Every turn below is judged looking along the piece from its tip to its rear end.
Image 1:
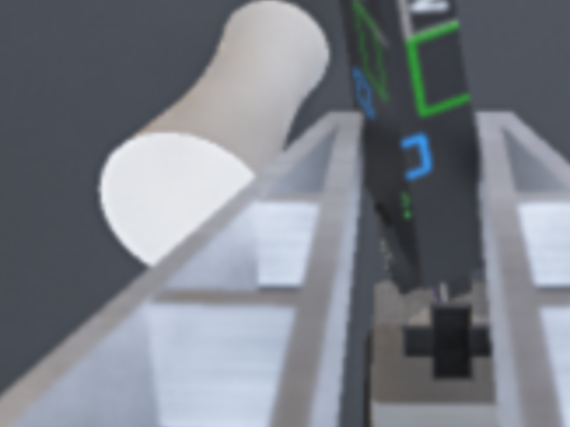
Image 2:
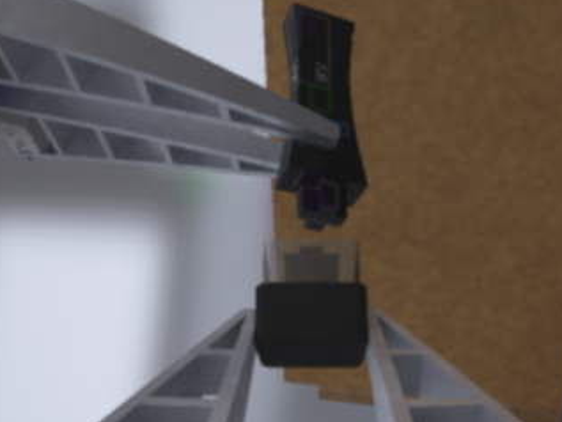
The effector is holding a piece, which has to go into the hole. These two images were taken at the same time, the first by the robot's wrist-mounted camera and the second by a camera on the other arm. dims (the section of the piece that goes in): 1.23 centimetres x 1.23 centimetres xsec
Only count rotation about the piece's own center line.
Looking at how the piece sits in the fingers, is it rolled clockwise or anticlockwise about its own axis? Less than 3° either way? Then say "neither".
Clockwise
